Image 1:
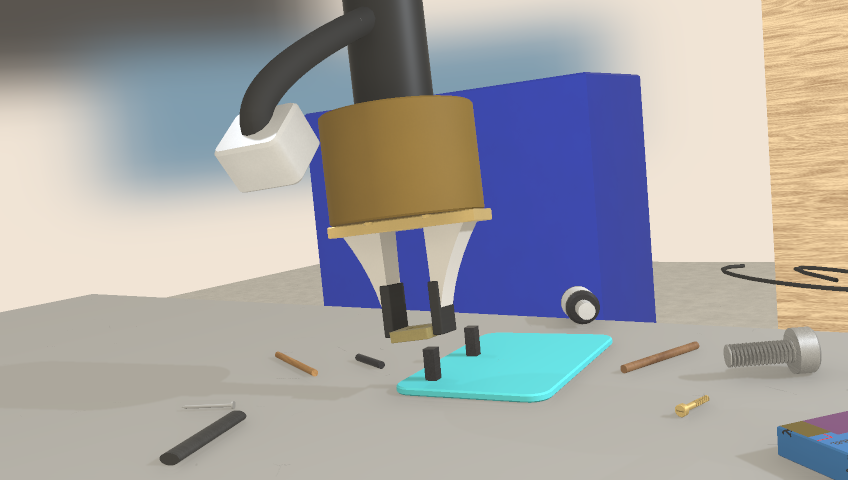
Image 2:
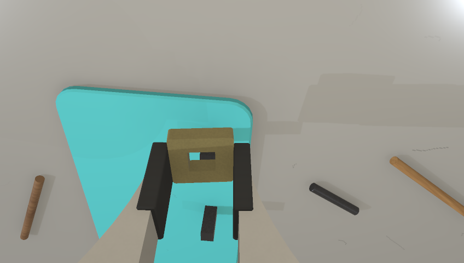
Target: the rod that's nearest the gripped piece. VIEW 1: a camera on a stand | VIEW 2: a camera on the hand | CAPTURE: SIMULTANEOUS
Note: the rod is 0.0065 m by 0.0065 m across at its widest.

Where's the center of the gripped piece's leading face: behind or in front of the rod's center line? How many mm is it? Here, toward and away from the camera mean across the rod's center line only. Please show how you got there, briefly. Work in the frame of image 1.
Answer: Image 1: leading end at x=419, y=337, rod at x=430, y=347
Image 2: leading end at x=202, y=150, rod at x=207, y=161
Let g be the gap along the axis, d the offset away from image 1's camera, and s the offset to the right in image 1
s ≈ -5.6 mm
In image 1 it looks 5.8 mm out along the axis: 0.97 g + 0.22 d = 5.8
In image 2 it looks -2.7 mm across the axis (right is positive): 0.59 d - 0.81 s = -2.7
Solving: g = 8.8 mm, d = -12.3 mm
Final answer: 12.3 mm in front
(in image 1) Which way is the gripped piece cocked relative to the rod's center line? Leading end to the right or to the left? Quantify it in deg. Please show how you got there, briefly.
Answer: Leading end at x=419, y=337
10 mm back along its center line: x=415, y=318
If it were straight, that would be at x=417, y=318
The difference has a component of 1.5 px to the left
At about 1.92 px/mm, that's 1.5 / 1.92 = 0.8 mm
Its rear end leans asin(0.8 / 10) = 5° that way, so its leading end points to the right
Final answer: 5° right
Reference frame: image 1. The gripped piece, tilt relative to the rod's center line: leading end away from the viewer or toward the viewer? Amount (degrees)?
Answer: 6° toward
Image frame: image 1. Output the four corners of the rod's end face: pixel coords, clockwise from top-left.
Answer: x=422, y=349, x=428, y=346, x=438, y=346, x=433, y=349
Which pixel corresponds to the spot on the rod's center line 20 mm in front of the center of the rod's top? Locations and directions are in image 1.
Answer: x=427, y=311
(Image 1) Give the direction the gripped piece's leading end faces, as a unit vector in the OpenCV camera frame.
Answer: [0.17, 0.99, -0.01]
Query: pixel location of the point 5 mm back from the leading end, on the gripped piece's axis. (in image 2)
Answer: x=201, y=160
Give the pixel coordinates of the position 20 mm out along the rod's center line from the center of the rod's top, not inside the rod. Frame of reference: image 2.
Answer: x=200, y=199
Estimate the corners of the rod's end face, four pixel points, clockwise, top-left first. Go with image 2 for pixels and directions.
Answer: x=199, y=154, x=215, y=156, x=215, y=167, x=199, y=166
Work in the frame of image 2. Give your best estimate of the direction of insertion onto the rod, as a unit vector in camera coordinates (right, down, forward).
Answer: [0.07, -0.61, 0.79]
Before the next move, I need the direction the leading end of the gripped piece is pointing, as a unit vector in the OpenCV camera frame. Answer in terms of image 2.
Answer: [-0.05, -0.66, 0.75]
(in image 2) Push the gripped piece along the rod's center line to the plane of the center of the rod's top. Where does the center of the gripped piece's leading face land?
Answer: x=205, y=135
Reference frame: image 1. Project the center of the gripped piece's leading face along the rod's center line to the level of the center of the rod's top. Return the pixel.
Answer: x=420, y=354
